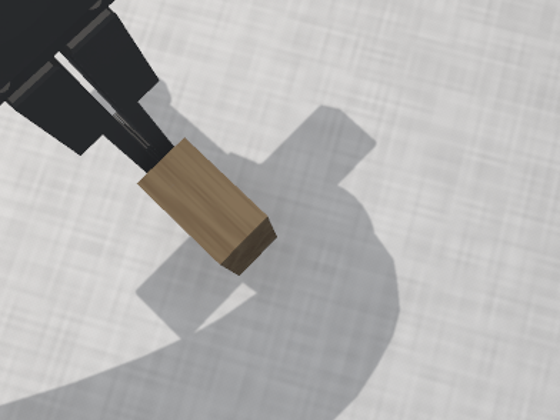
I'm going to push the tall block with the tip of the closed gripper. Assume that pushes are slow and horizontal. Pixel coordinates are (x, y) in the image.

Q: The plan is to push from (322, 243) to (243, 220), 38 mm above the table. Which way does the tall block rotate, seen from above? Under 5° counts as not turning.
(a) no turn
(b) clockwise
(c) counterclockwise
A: a
